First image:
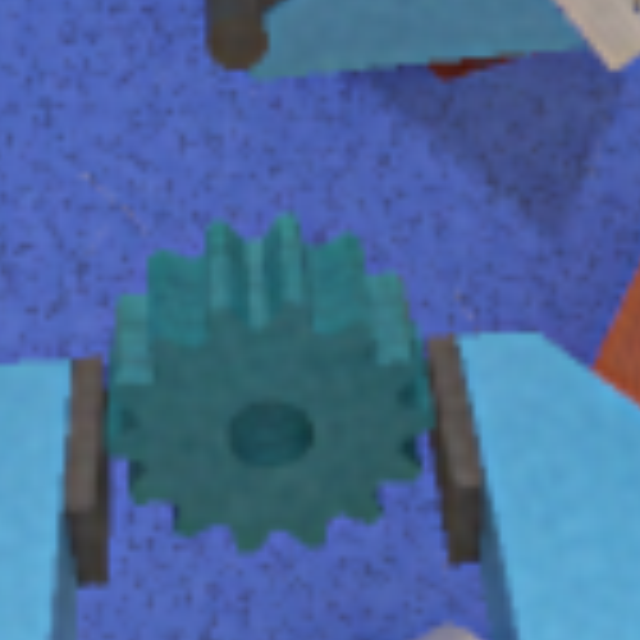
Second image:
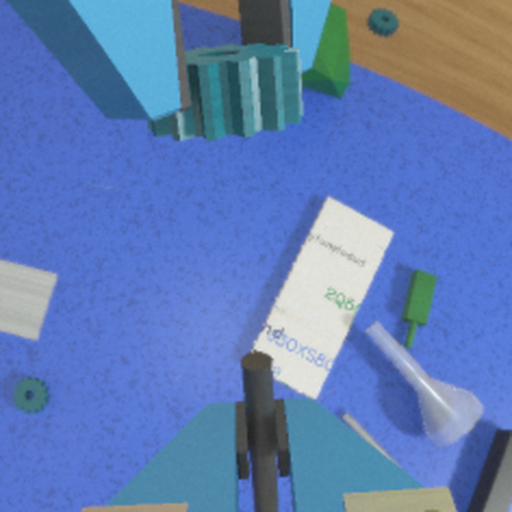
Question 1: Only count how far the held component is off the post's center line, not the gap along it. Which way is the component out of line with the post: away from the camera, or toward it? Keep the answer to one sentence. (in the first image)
It is out of line away from the camera.
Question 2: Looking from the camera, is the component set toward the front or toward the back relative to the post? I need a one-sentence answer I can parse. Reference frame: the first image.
It is set toward the back.
